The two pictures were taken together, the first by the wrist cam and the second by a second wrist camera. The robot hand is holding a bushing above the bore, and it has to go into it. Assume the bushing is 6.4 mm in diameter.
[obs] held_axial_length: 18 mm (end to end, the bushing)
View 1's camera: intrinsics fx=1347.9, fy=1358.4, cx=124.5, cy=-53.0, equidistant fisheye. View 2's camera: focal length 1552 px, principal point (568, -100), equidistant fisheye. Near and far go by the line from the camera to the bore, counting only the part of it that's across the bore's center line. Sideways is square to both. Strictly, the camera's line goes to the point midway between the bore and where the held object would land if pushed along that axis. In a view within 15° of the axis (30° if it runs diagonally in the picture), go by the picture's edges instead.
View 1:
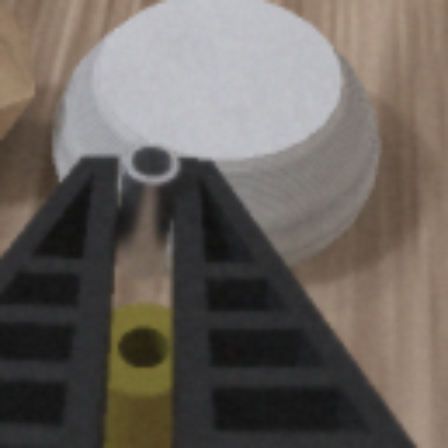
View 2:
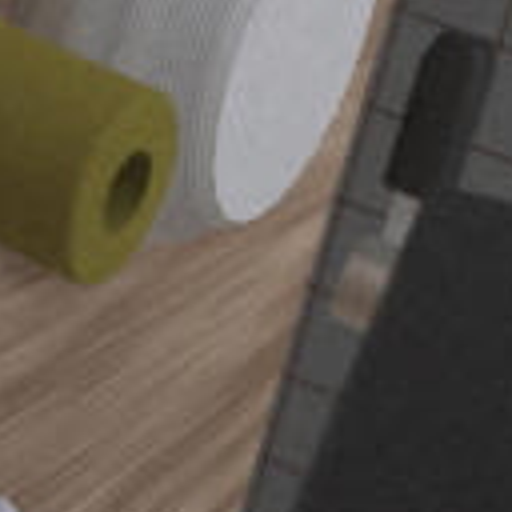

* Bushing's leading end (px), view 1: (139, 258)
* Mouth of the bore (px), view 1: (143, 347)
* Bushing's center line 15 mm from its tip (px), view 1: (149, 177)
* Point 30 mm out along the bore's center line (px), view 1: (148, 197)
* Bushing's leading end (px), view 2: (352, 275)
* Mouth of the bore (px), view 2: (127, 191)
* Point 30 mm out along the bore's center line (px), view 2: (501, 352)
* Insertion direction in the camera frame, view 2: [-0.93, -0.32, 0.19]
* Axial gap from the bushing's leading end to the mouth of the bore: 18.2 mm
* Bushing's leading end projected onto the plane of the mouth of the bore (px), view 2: (132, 179)
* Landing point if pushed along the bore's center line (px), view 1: (136, 345)
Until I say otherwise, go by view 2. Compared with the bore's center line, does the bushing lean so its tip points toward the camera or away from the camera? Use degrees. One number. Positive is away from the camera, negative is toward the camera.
-1
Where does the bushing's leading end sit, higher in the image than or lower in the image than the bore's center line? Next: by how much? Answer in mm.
Higher, 1.0 mm
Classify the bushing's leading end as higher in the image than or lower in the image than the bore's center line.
Higher
